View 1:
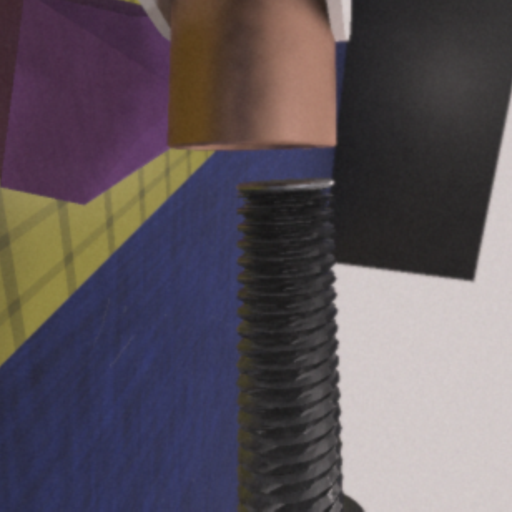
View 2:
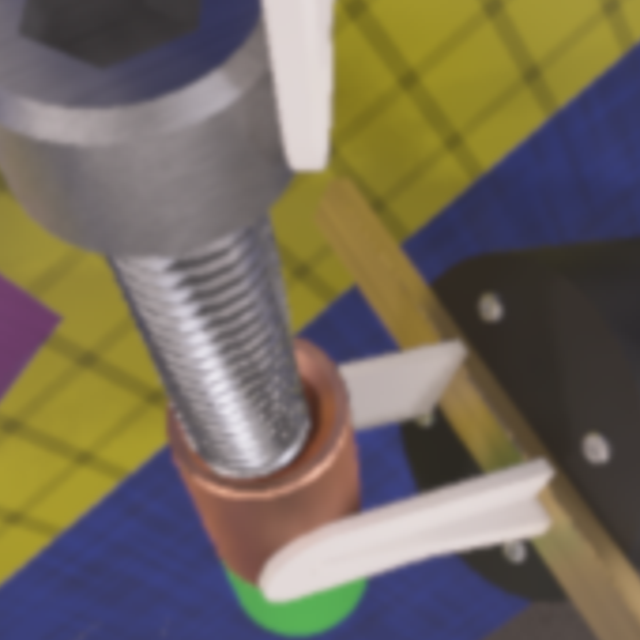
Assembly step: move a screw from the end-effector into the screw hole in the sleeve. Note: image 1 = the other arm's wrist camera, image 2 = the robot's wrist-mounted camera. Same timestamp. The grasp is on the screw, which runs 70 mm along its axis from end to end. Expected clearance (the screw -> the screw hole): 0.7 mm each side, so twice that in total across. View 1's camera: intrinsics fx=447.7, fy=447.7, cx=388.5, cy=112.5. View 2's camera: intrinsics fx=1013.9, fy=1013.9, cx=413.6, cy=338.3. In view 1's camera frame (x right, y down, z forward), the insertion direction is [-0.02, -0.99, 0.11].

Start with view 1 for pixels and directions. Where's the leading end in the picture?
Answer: x=285, y=180
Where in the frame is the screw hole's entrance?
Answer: x=255, y=147
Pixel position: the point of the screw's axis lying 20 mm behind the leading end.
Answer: x=288, y=307
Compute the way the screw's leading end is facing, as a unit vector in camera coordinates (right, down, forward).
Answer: [-0.04, -0.99, 0.10]
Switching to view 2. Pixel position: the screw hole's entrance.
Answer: x=257, y=410
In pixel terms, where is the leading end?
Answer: x=248, y=424
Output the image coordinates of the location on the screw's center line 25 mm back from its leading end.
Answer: x=217, y=323
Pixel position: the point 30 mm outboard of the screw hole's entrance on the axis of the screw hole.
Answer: x=223, y=285
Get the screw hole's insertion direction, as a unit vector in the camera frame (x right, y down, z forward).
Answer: [0.00, 0.53, 0.85]
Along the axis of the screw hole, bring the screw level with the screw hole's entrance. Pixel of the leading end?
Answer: x=254, y=442
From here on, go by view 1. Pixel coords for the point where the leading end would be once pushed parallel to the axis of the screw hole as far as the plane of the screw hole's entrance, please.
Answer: x=285, y=147
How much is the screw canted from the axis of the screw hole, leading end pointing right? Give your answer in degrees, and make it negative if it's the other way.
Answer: -1
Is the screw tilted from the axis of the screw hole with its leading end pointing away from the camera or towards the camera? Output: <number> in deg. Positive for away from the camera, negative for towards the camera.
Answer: 0
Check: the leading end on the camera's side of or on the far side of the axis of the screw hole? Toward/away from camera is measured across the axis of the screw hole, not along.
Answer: far side
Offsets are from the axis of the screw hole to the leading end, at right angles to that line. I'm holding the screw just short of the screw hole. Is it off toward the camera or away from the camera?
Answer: It's off away from the camera.
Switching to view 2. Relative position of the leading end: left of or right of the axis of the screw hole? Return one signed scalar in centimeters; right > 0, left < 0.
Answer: -0.2
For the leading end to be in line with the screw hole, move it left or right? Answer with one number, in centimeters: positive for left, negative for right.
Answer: -0.2
